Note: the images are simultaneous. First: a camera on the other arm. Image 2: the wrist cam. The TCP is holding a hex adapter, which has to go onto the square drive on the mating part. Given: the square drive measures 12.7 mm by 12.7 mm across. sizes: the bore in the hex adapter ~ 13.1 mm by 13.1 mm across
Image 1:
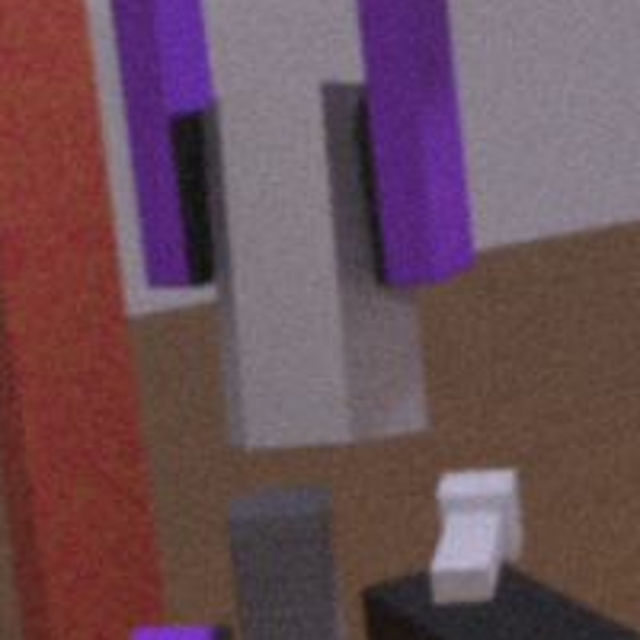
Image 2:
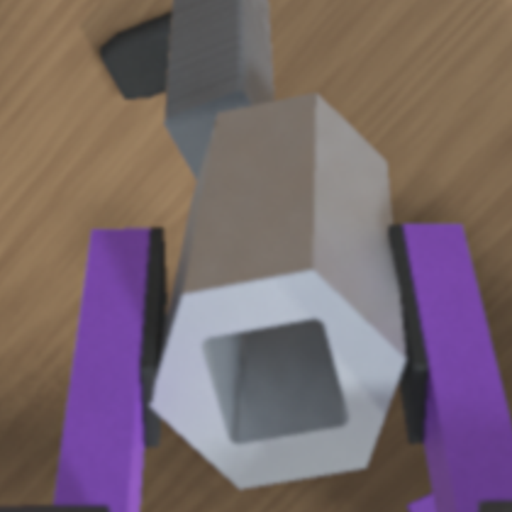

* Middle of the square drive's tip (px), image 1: (278, 501)
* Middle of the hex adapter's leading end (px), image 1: (326, 439)
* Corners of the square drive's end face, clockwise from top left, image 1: (238, 492), (329, 483), (319, 512), (224, 520)
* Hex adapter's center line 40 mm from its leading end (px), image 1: (300, 137)
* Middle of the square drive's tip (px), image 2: (221, 138)
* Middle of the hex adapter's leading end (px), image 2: (287, 180)
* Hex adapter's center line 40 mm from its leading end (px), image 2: (277, 351)
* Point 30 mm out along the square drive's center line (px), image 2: (220, 282)
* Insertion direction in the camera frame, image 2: [0.00, -0.43, 0.90]
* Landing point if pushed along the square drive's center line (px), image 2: (285, 141)
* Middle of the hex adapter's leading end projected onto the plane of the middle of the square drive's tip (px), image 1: (334, 506)
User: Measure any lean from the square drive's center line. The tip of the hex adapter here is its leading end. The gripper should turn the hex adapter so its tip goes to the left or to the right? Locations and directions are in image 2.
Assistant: So the tip goes to the left.
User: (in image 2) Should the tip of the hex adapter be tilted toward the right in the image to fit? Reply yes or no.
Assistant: no
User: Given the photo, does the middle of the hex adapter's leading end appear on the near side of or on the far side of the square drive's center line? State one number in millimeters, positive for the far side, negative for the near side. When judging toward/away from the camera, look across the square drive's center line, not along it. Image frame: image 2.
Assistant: +0.8
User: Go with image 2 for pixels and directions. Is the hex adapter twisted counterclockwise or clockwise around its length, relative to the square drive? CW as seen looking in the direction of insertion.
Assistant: Clockwise
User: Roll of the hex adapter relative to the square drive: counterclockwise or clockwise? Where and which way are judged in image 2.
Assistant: Clockwise
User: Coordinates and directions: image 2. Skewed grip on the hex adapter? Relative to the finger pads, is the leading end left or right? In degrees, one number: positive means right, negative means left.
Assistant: +4
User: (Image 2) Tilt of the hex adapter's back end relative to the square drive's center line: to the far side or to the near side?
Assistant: Near side
